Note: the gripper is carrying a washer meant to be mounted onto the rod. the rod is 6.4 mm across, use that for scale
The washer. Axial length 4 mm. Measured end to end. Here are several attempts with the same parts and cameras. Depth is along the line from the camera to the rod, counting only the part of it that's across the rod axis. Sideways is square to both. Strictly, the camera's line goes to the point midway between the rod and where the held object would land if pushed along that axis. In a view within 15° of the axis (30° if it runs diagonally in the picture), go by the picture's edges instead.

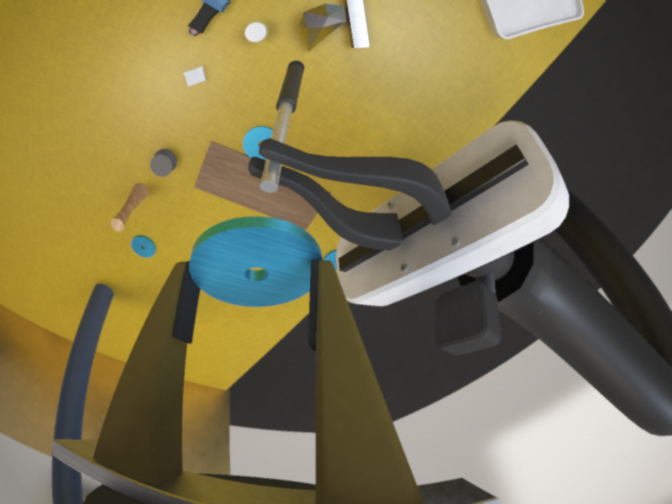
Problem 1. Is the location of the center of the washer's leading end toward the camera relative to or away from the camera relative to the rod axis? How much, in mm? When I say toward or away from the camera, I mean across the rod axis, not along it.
Away, 1.5 mm
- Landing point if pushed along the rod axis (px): [268, 189]

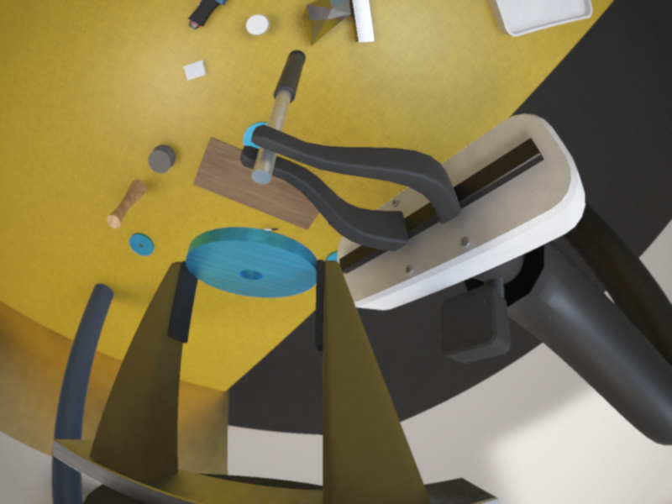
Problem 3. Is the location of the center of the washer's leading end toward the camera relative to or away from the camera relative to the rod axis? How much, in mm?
Away, 10.3 mm
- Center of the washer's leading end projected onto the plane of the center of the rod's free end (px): [264, 198]

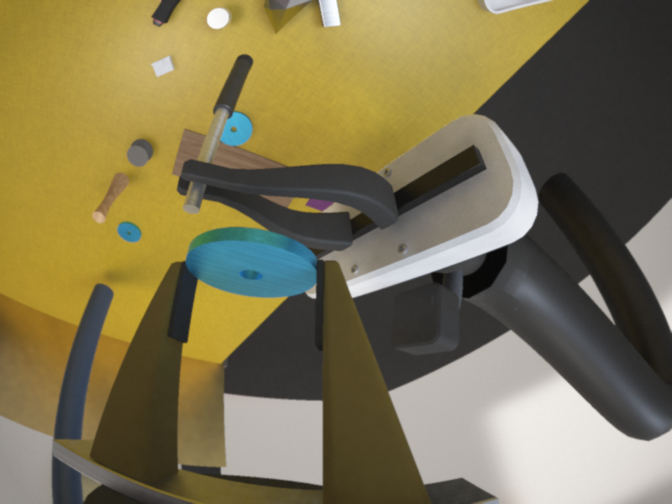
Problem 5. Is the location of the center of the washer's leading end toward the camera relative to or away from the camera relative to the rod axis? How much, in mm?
Toward, 12.5 mm
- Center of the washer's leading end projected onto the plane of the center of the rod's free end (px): [260, 204]

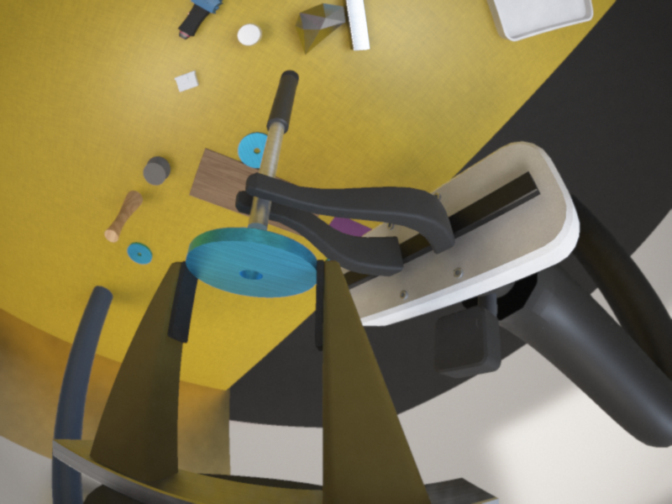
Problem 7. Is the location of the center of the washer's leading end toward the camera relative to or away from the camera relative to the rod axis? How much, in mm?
Away, 0.1 mm
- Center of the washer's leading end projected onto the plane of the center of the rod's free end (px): [257, 228]

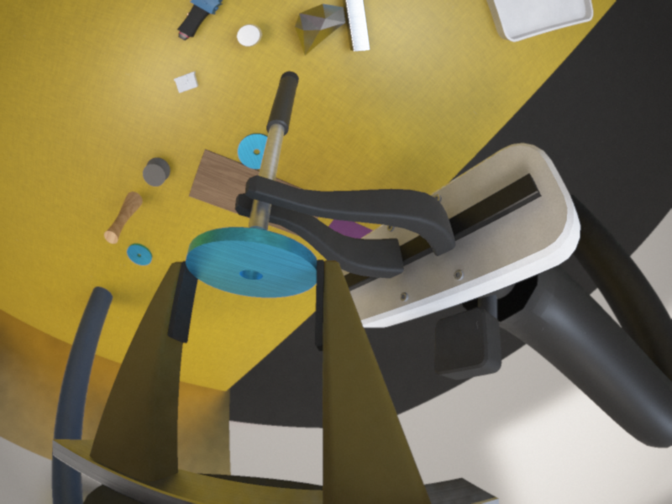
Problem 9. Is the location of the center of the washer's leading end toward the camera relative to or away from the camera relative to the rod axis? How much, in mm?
0.0 mm
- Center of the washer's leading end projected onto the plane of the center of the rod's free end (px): [257, 231]

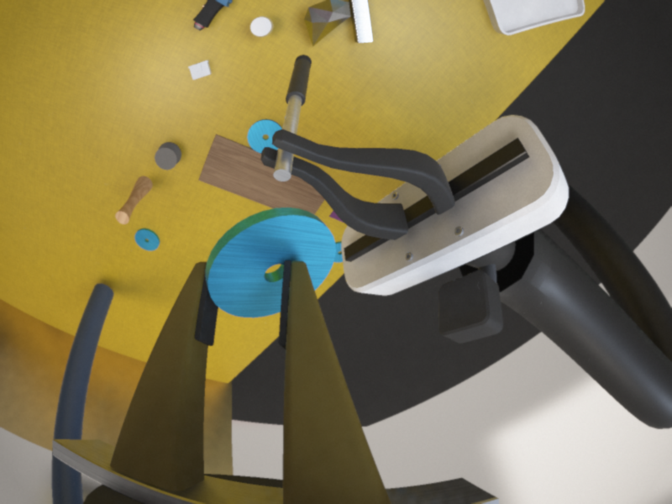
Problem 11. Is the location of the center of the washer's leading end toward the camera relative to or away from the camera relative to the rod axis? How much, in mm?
0.0 mm
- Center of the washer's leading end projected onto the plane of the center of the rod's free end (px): [282, 175]

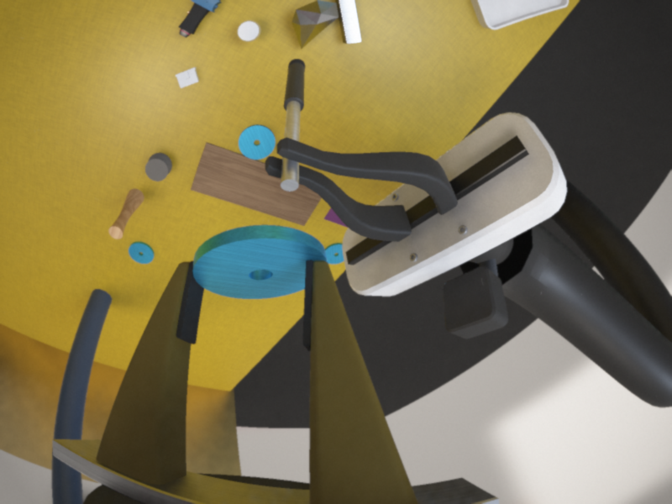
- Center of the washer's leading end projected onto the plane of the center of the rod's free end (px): [265, 185]

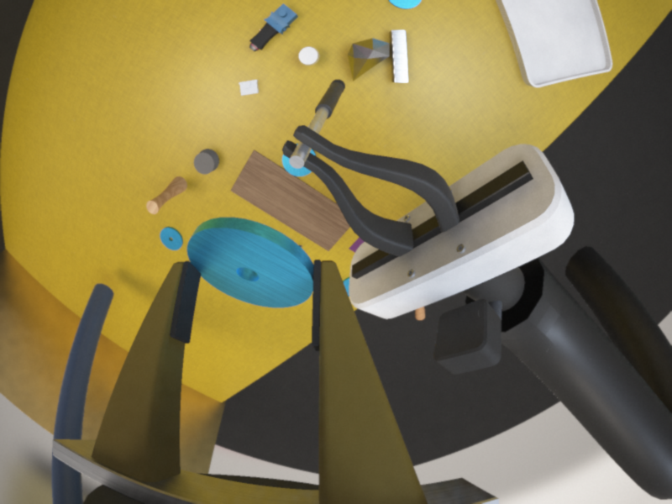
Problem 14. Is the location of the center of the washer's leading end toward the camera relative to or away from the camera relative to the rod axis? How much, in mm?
Away, 1.5 mm
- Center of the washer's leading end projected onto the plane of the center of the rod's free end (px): [296, 165]
